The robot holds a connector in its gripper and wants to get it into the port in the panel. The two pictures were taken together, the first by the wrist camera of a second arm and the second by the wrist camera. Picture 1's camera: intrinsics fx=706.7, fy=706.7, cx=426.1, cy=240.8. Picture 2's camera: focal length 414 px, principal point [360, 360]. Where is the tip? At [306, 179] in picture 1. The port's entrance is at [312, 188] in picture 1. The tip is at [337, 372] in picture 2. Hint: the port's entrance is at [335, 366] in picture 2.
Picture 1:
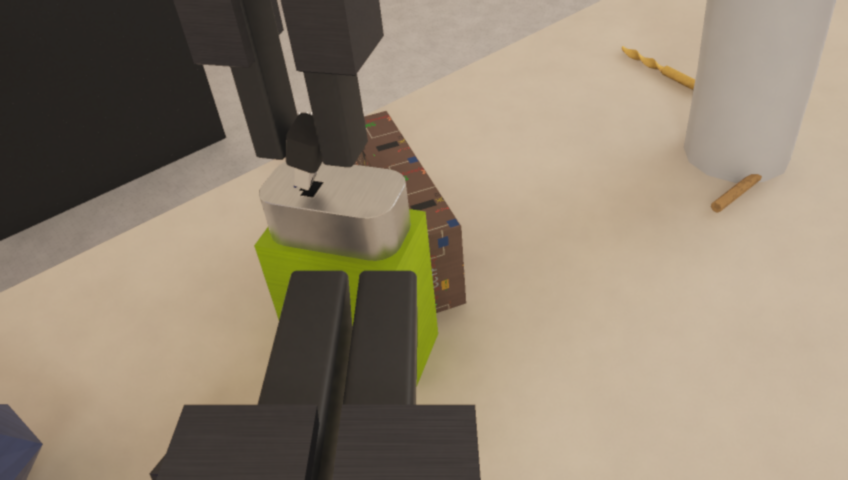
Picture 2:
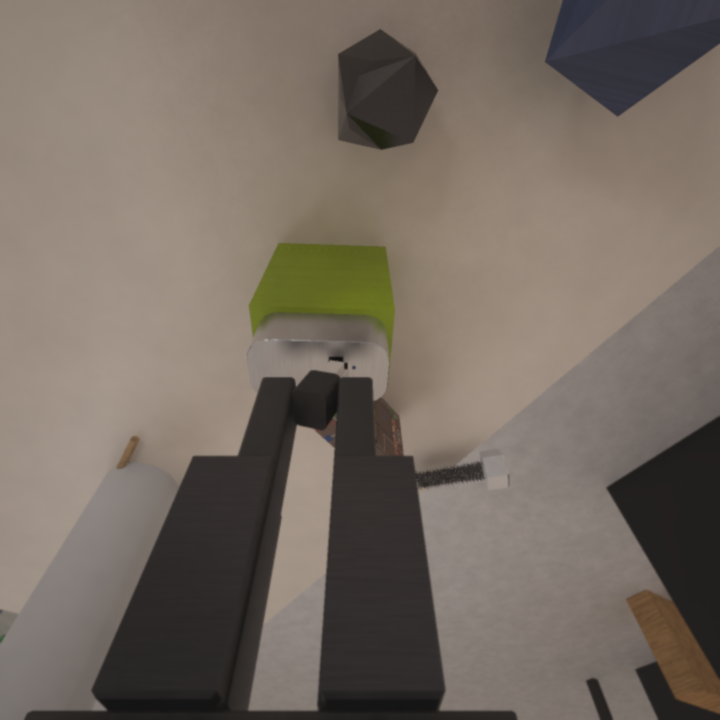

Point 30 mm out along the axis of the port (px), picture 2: [332, 409]
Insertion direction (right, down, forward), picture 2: [0.00, -0.57, 0.82]
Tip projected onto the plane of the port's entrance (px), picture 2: [338, 364]
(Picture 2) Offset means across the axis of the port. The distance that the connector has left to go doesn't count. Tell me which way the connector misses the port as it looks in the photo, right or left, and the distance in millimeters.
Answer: Right, 0.9 millimeters
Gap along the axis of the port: 0.0064 m
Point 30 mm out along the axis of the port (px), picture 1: [298, 133]
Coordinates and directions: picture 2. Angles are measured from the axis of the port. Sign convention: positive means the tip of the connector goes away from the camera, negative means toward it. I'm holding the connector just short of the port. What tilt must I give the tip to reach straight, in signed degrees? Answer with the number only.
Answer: -6.3
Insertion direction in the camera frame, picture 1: [0.08, 0.74, 0.66]
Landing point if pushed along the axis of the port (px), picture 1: [308, 190]
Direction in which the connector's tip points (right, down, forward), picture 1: [-0.17, 0.58, 0.80]
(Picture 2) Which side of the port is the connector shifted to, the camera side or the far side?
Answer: The camera side, 1.5 mm.
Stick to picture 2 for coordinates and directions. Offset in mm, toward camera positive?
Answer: 1.5 mm
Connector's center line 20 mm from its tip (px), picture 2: [320, 394]
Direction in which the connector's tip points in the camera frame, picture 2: [0.30, -0.43, 0.85]
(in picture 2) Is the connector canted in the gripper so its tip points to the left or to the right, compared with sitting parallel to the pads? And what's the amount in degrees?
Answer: 17.3° right
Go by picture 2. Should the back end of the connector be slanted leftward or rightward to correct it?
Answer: It should be slanted rightward.
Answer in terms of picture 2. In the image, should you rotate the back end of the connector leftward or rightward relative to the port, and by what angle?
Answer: Rightward, 17.9°
